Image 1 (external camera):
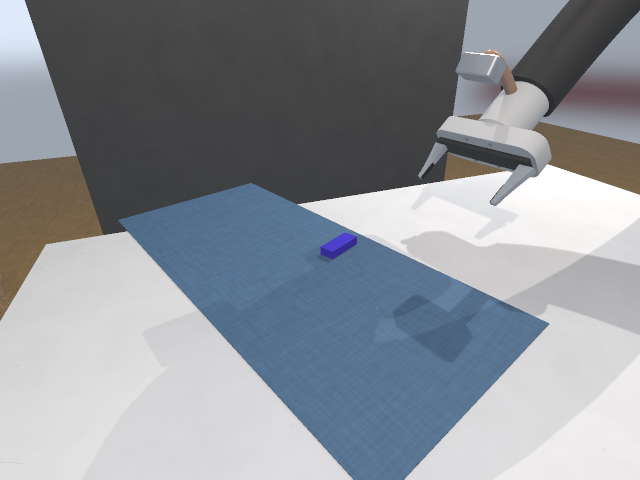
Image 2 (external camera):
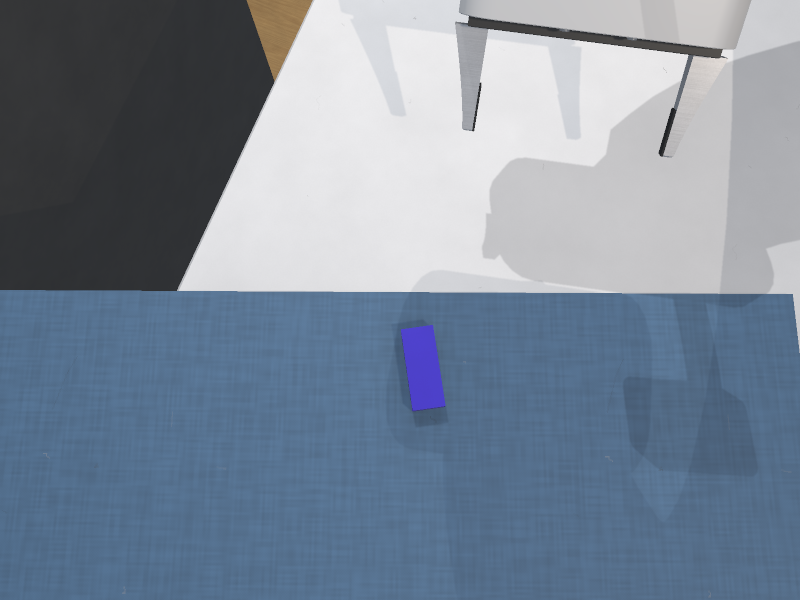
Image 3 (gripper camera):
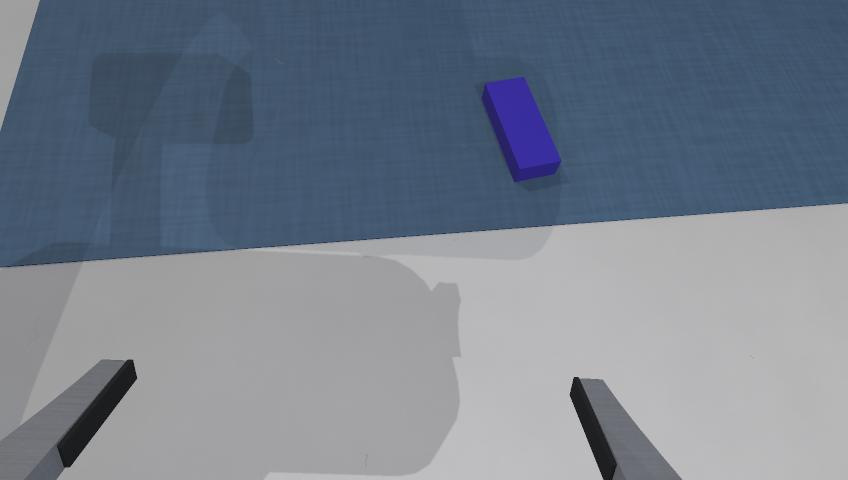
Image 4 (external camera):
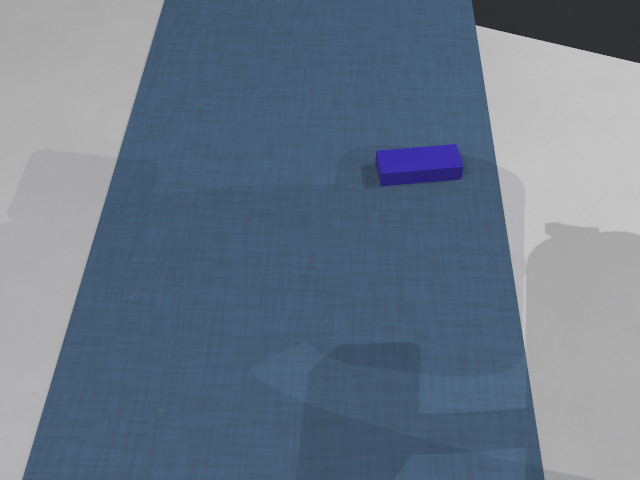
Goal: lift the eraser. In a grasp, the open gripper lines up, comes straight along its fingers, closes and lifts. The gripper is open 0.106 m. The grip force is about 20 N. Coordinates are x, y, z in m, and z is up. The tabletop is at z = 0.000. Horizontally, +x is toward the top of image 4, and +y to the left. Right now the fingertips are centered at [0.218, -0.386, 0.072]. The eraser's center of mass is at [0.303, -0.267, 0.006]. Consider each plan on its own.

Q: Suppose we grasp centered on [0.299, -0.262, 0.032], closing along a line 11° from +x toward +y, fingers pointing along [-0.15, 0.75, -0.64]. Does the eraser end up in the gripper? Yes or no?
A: No

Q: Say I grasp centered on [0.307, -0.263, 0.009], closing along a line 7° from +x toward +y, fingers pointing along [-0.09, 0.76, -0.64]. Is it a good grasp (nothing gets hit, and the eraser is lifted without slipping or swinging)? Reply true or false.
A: true

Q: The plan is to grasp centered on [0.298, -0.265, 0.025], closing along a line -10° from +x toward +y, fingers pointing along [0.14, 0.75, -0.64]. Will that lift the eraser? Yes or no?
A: No

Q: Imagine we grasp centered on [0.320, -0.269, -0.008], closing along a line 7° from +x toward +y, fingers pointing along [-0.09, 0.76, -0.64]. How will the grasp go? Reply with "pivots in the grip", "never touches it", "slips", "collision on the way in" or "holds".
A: collision on the way in

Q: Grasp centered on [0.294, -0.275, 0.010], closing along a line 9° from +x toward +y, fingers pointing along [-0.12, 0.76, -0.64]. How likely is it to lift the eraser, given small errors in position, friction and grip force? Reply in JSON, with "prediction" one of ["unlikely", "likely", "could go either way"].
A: {"prediction": "could go either way"}

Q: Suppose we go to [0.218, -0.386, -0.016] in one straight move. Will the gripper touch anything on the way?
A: Yes.

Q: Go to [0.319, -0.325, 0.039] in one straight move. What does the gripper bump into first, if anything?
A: Nothing
